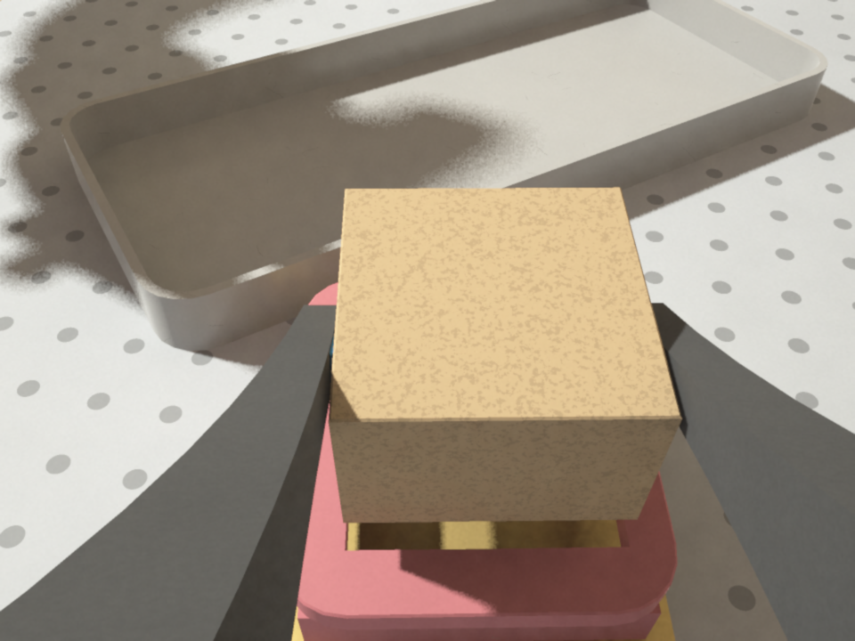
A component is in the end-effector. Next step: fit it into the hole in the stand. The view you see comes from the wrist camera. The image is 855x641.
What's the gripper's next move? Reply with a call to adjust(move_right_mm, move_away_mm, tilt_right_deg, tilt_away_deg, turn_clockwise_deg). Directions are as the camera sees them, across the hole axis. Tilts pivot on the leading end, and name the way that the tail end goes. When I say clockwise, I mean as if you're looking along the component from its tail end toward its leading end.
adjust(0.1, -0.1, 0, 0, 0)
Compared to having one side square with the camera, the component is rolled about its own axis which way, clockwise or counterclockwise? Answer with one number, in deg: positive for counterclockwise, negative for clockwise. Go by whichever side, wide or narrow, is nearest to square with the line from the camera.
9
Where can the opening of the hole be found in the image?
(479,427)
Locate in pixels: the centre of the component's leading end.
(481,400)
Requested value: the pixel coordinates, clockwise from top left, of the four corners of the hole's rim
(355,330), (587,328), (629,547), (344,550)
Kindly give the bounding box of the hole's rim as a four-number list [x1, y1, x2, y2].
[344, 328, 629, 550]
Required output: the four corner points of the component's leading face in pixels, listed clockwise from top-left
(354,303), (592,301), (636,520), (343,523)
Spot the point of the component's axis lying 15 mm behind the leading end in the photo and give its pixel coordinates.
(486,349)
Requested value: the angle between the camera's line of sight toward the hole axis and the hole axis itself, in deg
33
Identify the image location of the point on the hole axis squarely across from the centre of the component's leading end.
(481,401)
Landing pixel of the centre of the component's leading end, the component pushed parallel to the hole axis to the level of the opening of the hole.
(478,427)
